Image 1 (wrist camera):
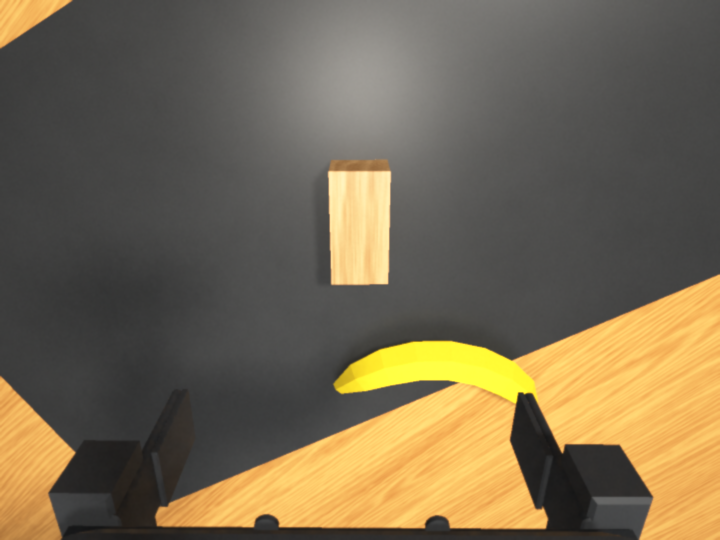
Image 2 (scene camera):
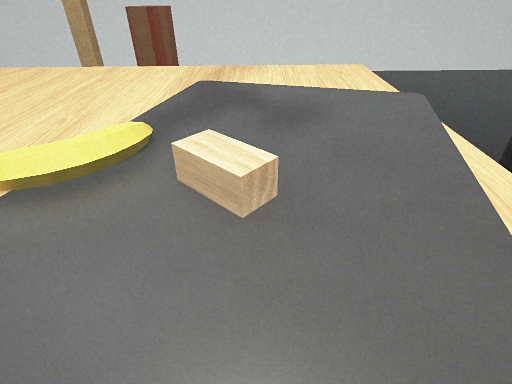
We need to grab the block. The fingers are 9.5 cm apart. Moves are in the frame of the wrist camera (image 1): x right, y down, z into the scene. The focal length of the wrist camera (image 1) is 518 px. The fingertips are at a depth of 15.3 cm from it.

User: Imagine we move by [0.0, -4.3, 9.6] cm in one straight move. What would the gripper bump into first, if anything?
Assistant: Nothing

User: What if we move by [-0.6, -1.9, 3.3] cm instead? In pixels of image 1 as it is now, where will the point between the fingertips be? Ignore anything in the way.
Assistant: [338, 335]

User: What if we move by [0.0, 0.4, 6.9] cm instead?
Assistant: [355, 379]

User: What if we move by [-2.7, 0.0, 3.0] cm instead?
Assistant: [279, 390]

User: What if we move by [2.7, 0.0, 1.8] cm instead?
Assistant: [434, 399]

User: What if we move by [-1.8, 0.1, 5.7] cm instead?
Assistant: [311, 377]

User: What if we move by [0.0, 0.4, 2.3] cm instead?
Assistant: [354, 406]

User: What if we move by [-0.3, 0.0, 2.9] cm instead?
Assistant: [345, 391]

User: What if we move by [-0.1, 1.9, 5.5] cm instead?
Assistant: [352, 425]
